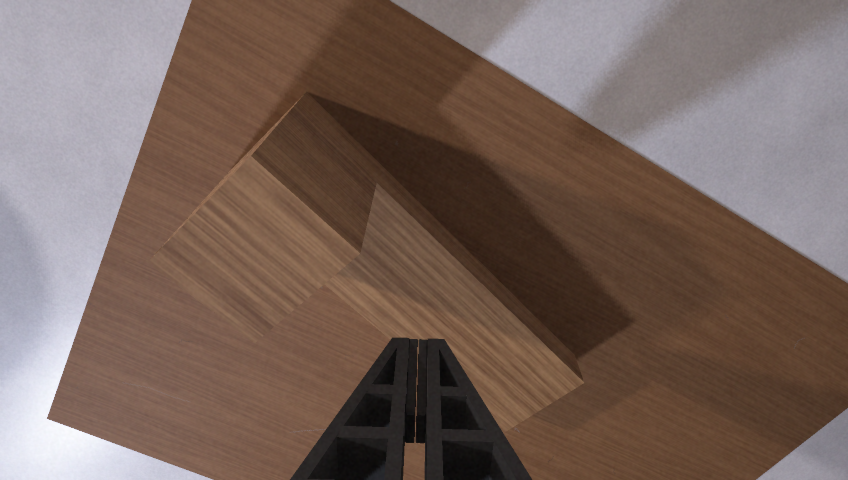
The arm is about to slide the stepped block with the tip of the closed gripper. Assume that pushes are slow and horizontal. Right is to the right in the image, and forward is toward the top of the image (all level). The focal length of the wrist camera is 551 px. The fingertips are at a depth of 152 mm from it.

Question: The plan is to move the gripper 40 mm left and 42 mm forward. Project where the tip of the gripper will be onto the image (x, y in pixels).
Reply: (248, 213)

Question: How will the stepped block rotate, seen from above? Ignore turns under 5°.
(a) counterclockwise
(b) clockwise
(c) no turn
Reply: c

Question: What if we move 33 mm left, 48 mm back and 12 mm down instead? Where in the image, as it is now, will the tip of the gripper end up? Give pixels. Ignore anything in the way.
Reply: (322, 441)

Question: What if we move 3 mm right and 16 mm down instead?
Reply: (428, 317)
